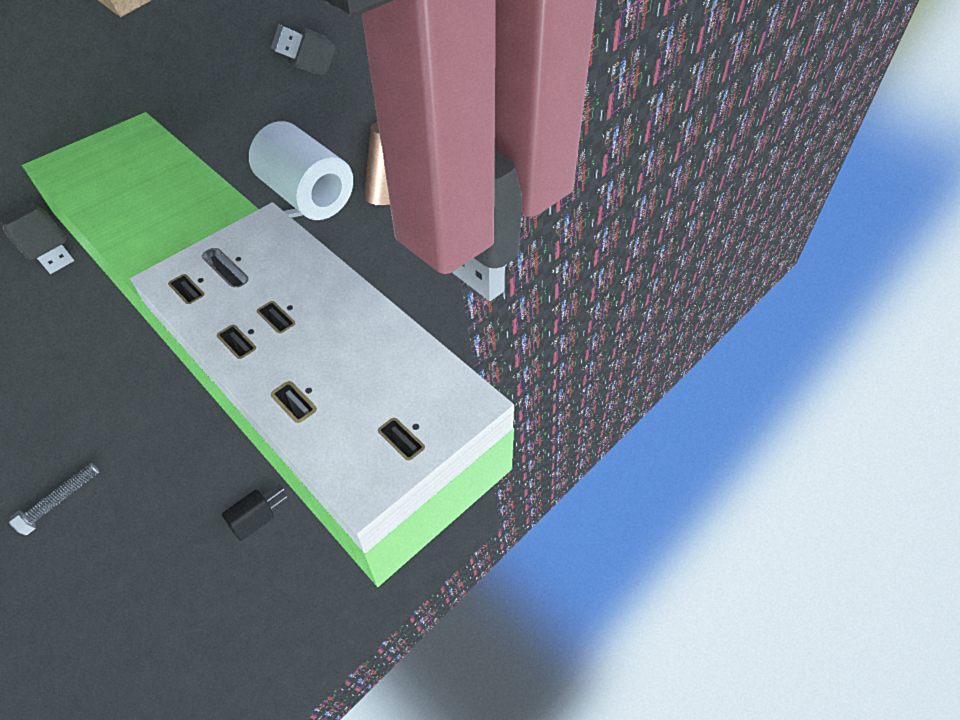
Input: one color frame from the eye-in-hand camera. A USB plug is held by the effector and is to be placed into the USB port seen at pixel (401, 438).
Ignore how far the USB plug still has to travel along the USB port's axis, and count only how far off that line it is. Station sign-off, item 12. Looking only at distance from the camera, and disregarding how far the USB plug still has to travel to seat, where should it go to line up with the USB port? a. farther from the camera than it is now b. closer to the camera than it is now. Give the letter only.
b

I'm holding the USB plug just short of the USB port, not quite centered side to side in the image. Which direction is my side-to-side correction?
Leftward.

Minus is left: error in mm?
23 mm

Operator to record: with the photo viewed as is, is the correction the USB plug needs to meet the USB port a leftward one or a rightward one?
Leftward
